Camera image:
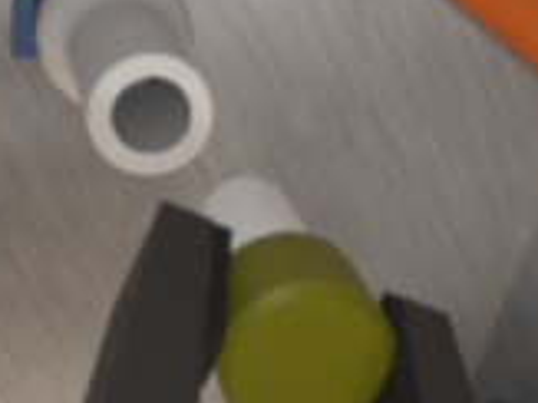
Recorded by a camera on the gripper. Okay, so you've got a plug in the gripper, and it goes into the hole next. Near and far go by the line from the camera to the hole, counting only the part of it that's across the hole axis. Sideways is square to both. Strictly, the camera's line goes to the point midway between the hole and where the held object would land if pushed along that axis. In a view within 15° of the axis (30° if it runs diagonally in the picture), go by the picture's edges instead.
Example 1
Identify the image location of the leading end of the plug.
(245, 219)
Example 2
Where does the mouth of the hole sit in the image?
(151, 115)
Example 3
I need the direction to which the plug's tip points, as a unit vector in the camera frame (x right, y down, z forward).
[-0.17, -0.37, 0.91]
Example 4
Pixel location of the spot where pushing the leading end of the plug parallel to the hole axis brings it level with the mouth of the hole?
(181, 102)
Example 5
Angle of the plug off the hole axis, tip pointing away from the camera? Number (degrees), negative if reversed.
2
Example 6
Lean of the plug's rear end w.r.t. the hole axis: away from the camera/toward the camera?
Toward
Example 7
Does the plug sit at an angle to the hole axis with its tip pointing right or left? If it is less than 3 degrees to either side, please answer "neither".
neither
